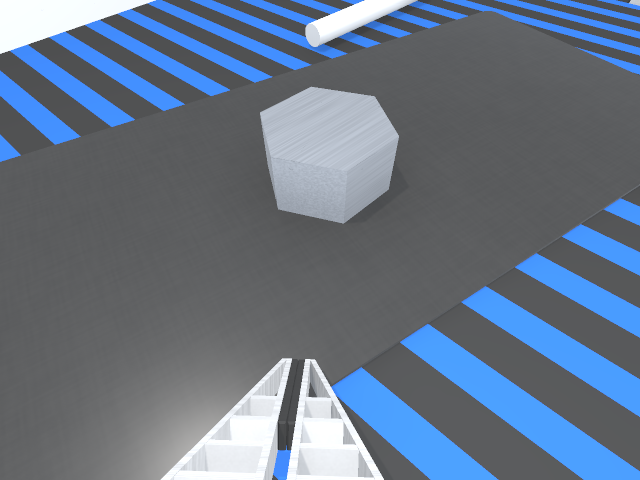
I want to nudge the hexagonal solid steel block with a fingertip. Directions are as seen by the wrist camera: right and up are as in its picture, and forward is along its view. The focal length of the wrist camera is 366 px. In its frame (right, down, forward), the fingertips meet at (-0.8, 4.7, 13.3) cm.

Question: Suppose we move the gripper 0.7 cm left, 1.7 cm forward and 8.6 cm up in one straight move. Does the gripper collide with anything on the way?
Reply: No.

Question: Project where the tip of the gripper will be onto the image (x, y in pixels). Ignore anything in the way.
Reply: (283, 144)

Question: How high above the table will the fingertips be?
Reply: 4.7 cm
